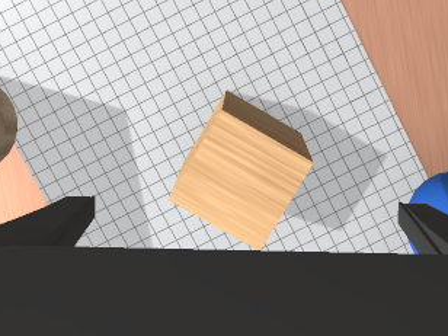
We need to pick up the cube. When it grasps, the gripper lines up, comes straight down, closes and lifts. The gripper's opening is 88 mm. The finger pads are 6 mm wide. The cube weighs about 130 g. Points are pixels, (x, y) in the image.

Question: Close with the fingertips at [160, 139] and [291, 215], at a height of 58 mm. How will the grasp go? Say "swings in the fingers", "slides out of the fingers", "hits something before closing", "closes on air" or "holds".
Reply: holds
